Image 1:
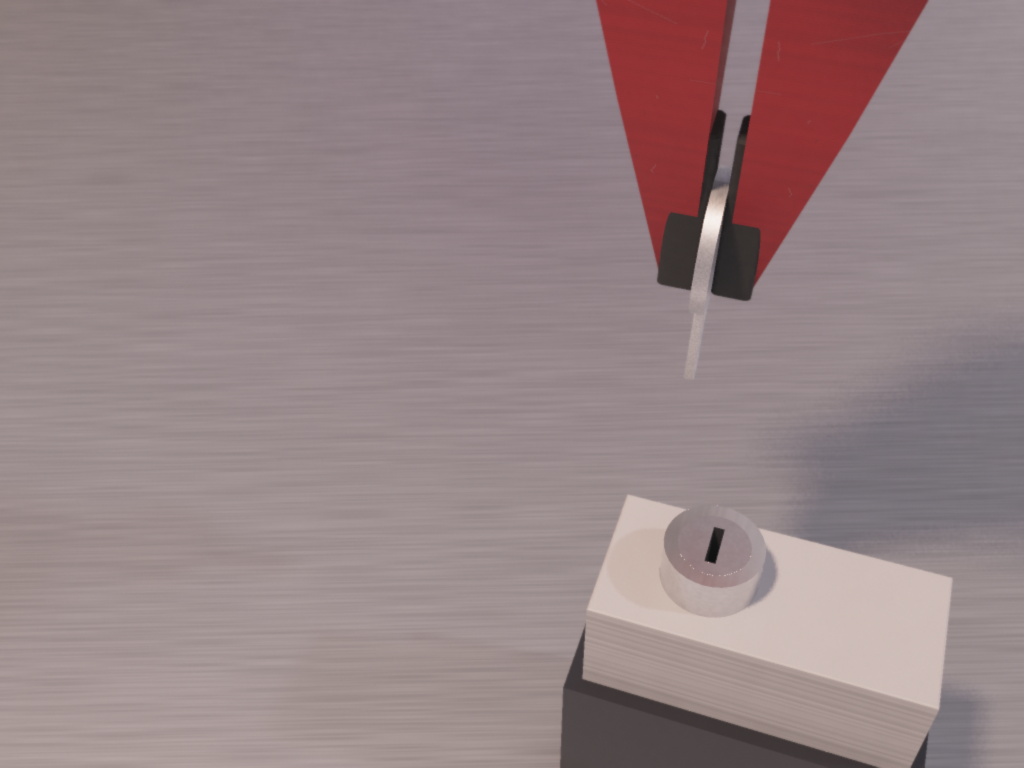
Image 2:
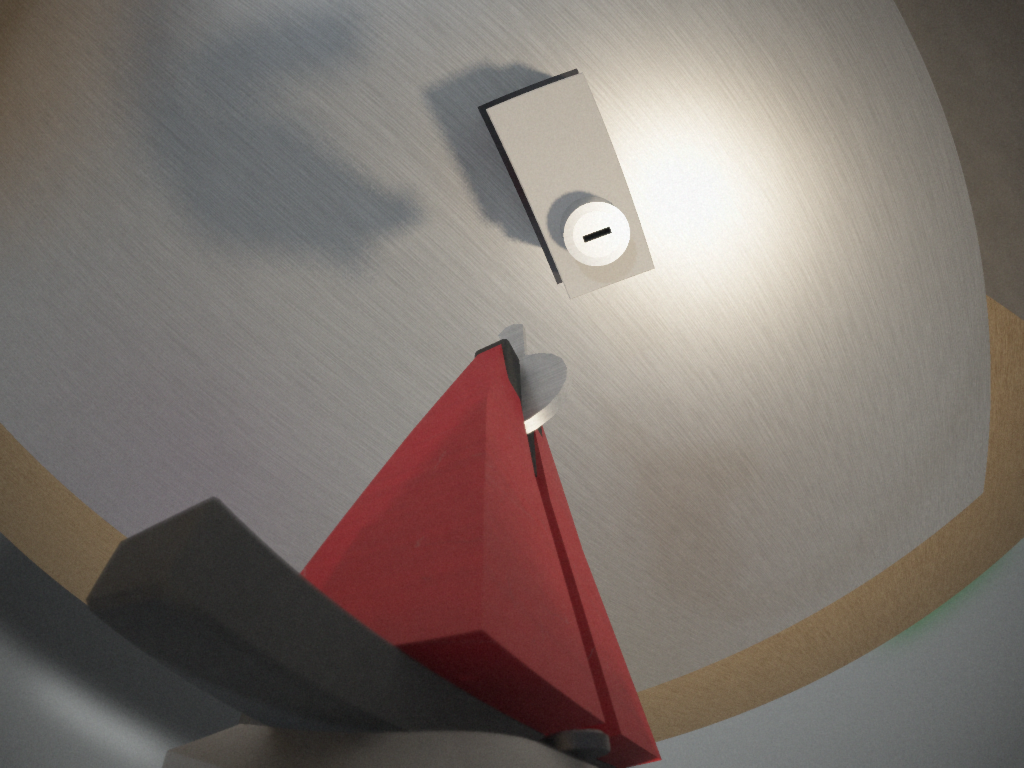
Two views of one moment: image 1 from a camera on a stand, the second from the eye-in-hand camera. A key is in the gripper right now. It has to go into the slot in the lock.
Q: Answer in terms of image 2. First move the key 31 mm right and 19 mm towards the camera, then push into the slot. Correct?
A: No. Twist the key 2.9° clockwise, as seen from its back end. Then make that move, and guide it straight in.
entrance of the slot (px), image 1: (714, 545)
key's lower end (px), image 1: (690, 374)
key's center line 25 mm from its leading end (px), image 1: (704, 286)
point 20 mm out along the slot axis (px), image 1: (726, 479)
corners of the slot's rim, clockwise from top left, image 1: (713, 526), (725, 529), (715, 564), (704, 561)
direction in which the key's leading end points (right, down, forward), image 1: [0.00, 0.68, 0.73]
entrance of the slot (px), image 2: (597, 234)
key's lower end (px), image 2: (510, 328)
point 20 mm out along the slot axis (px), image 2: (610, 253)
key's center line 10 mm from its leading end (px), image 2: (510, 343)
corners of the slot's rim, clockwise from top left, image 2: (582, 236), (609, 226), (612, 232), (584, 243)
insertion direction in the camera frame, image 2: [0.01, -0.56, 0.83]
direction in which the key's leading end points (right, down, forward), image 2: [0.00, -0.54, 0.84]
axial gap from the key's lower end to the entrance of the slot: 11 mm
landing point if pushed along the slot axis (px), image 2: (510, 313)
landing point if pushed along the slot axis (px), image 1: (685, 409)
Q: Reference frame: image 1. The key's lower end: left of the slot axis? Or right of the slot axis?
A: left
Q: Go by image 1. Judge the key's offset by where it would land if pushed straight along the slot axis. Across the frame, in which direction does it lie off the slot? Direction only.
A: left
